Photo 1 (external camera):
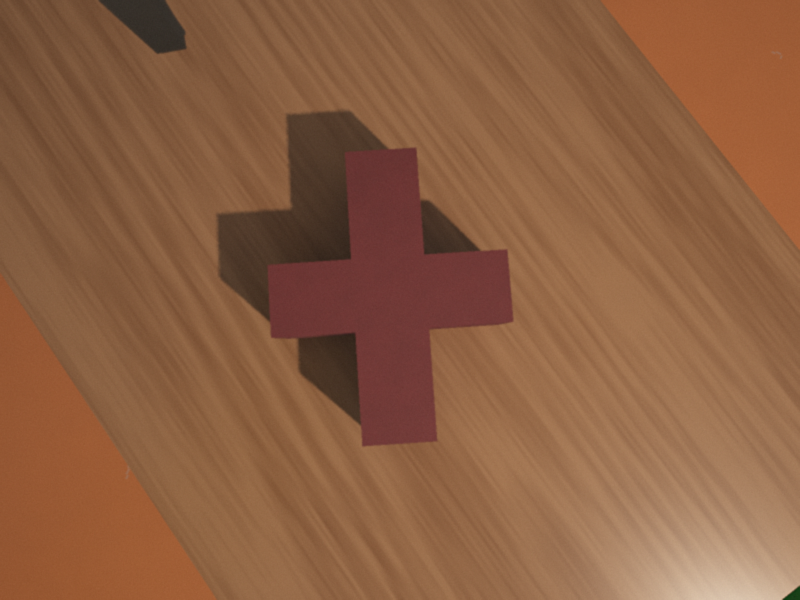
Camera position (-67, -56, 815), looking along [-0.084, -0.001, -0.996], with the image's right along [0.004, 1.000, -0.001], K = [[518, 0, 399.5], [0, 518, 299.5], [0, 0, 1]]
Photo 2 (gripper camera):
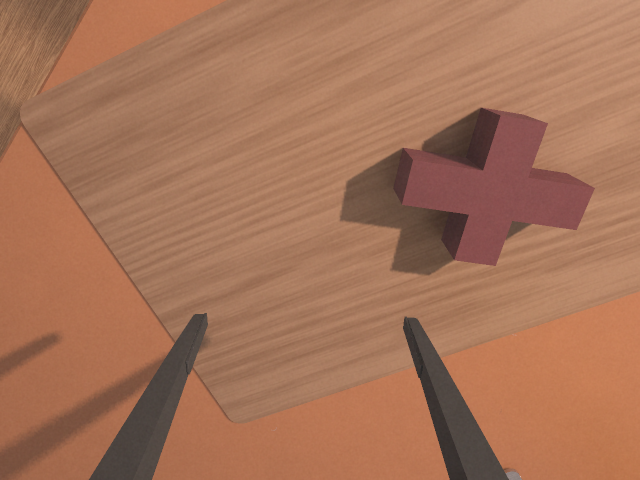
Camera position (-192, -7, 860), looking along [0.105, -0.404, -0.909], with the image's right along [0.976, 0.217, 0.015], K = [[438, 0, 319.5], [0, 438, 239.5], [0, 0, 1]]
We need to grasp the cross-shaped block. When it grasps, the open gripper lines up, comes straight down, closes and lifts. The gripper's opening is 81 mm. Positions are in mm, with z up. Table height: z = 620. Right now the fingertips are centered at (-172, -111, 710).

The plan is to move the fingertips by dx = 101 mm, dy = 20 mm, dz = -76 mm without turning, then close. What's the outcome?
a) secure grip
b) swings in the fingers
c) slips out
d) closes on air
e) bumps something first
a
